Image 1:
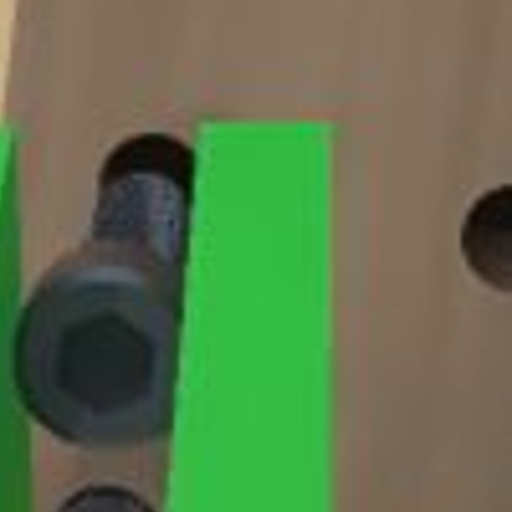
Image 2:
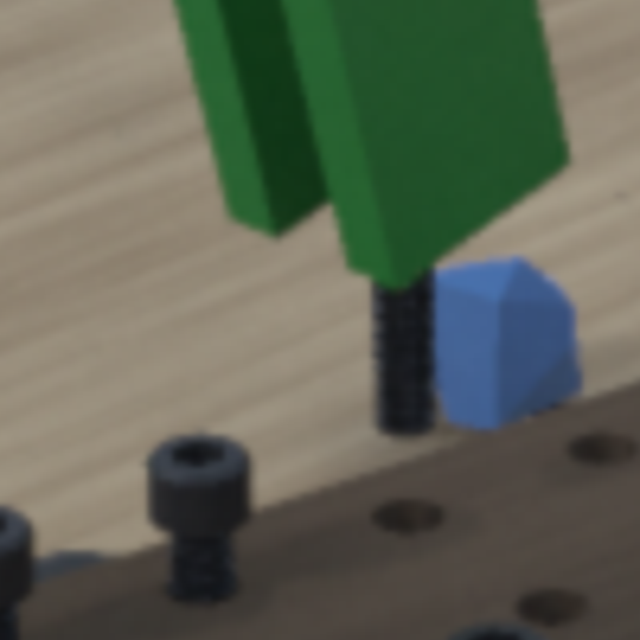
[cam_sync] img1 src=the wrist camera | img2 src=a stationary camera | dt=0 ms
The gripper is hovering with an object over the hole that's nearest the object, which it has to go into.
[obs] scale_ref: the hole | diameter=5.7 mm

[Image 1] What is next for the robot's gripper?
It's lined up and straight, so push it straight in.
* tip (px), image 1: (143, 221)
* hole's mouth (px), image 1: (152, 187)
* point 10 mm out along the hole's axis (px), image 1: (141, 232)
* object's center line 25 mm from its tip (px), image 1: (106, 361)
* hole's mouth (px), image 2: (408, 516)
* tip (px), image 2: (406, 424)
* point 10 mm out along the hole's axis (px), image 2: (405, 399)
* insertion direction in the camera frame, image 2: [-0.02, 0.92, 0.40]
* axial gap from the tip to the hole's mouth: 7.8 mm
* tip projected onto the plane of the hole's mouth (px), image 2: (408, 516)
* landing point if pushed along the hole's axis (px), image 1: (153, 187)
